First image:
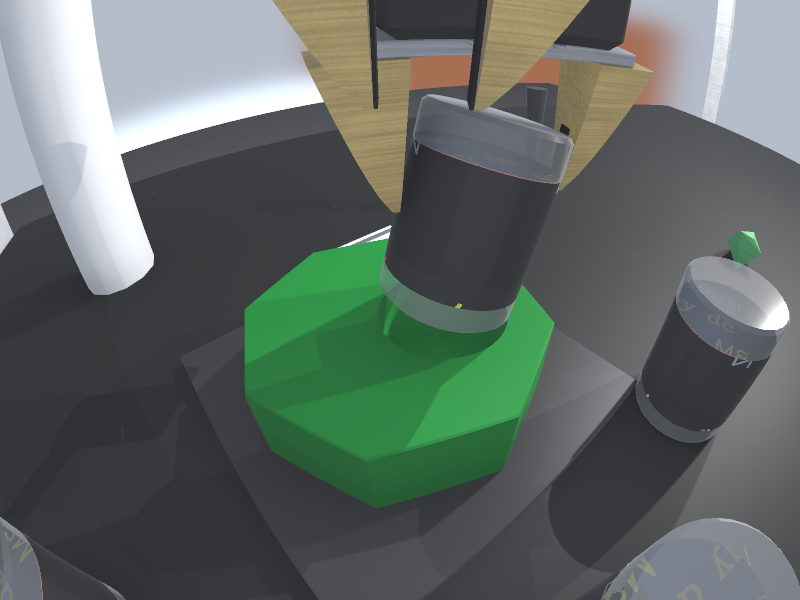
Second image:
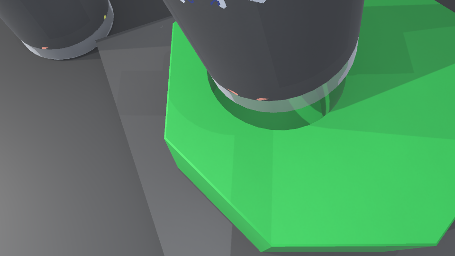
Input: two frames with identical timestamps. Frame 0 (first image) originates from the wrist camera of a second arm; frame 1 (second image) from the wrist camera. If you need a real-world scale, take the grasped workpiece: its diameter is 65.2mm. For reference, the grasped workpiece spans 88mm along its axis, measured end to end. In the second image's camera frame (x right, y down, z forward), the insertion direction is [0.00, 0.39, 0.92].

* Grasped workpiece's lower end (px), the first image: (445, 293)
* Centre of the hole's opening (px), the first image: (442, 311)
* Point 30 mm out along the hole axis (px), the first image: (444, 261)
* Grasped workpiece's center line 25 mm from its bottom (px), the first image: (459, 248)
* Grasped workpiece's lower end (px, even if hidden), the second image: (279, 47)
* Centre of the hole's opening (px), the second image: (276, 66)
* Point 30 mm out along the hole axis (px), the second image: (286, 23)
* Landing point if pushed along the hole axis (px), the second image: (275, 62)
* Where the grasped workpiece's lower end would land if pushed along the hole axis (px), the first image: (444, 313)

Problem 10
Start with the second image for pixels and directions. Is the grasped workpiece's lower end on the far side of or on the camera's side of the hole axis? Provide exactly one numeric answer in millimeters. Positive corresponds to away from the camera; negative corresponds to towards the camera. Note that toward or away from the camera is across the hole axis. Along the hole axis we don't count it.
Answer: +1.8

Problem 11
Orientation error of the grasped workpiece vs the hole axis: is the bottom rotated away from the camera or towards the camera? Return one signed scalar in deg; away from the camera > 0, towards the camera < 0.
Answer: +6

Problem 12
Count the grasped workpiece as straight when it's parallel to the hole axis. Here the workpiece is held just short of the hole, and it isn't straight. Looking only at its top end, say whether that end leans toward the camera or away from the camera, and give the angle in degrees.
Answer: Toward the camera, 6°

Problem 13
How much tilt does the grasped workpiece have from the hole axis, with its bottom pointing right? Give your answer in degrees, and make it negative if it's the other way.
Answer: +15

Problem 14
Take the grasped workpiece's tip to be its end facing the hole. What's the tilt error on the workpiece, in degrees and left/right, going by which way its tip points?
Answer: 15° right
